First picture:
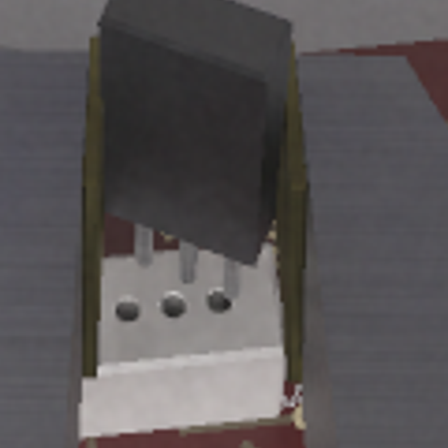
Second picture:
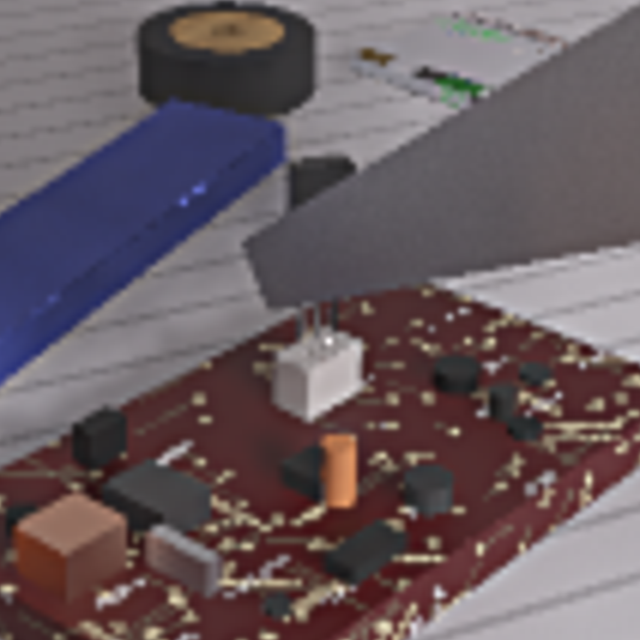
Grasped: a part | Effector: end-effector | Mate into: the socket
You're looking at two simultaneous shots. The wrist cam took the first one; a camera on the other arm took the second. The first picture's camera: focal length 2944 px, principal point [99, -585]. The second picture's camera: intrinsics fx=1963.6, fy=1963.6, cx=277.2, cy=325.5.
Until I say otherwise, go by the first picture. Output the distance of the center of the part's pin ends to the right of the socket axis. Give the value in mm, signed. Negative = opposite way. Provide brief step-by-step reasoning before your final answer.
Tip at [187, 275], socket at [173, 304]
Gap along the axis ≈ 1.0 mm
Pushed straight in, it lands at [187, 283]
Its miss has a component of 12.3 px right
Scale that way ≈ 18.27 px/mm
Offset = 12.3 / 18.27 = 0.7 mm
Final answer: +0.7

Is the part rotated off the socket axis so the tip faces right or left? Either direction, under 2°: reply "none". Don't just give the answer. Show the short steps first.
Tip at [187, 275]
20 mm back along its center line: [193, 95]
If it were straight, that would be at [197, 94]
The difference has a component of 4.2 px left
At about 20.18 px/mm, that's 4.2 / 20.18 = 0.2 mm
Its rear end leans asin(0.2 / 20) = 1° that way, so its tip points right
Final answer: none

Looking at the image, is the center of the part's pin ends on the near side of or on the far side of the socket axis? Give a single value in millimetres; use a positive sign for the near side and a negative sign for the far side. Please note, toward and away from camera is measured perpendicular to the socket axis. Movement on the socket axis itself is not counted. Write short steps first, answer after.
The first picture: tip at [187, 275], socket at [173, 304]
The second picture: tip at [316, 335], socket at [318, 346]
Let g be the gap along the axis, d the offset away from the first picture's camera, and s the offset to the right in the first picture
s ≈ 0.7 mm
In the first picture it looks 1.6 mm out along the axis: 0.42 g + 0.91 d = 1.6
In the second picture it looks 1.6 mm out along the axis: 0.88 g + 0.37 d + 0.31 s = 1.6
Solving: g = 1.0 mm, d = 1.3 mm
Final answer: -1.3

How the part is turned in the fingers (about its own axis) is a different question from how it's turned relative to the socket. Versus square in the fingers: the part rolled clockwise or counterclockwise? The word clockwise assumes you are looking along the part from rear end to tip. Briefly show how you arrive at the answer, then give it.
Across its tip, its midline runs from [136, 255] to [238, 294]
Square in the fingers, that would run from [132, 274] to [242, 276]
So it's rolled about 21° clockwise
Final answer: Clockwise

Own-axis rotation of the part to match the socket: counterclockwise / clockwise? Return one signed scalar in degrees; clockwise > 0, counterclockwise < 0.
-29

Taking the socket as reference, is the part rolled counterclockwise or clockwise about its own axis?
Clockwise
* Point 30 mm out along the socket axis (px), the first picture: [187, 23]
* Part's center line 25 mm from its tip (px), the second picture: [320, 177]
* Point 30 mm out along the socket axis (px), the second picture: [324, 153]
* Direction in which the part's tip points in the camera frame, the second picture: [-0.01, 0.88, 0.48]
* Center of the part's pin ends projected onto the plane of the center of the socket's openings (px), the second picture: [316, 341]

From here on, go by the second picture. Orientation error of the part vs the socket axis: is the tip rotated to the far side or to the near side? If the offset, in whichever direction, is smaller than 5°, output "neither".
neither
